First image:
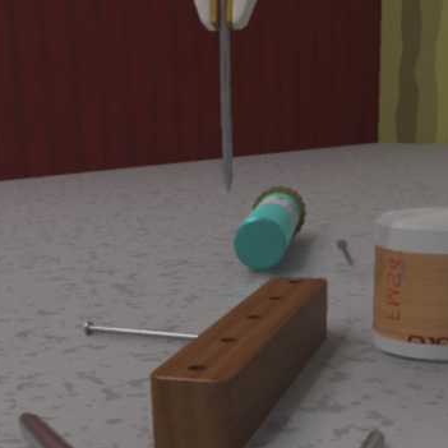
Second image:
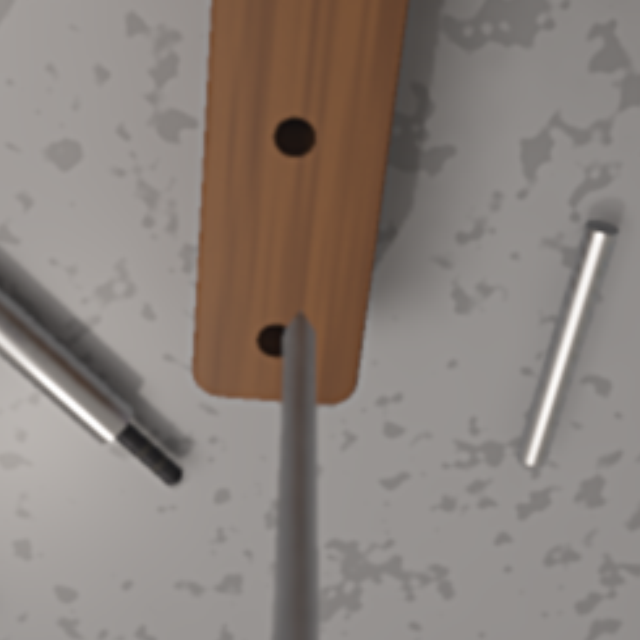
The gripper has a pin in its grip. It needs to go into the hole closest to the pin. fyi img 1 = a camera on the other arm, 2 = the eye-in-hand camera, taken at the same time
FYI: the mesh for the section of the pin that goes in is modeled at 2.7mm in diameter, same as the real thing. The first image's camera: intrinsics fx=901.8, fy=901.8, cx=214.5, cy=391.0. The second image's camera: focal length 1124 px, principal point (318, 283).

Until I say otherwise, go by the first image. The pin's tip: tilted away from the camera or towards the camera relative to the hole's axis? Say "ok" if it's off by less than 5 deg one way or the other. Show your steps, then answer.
If it were straight, the pin would be seen about 84° from end-on
It's seen about 84° from end-on
Its back end leans 84 - 84 = 0°
Answer: ok
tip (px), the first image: (228, 192)
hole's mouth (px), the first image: (228, 340)
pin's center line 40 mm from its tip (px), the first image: (224, 37)
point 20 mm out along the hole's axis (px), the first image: (226, 272)
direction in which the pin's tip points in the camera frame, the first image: [0.03, 0.95, 0.32]
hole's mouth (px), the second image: (294, 137)
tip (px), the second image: (300, 312)
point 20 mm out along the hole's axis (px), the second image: (292, 206)
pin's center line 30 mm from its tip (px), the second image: (296, 550)
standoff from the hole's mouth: 42.2 mm
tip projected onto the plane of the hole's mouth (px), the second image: (303, 137)
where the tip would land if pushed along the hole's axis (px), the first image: (232, 340)
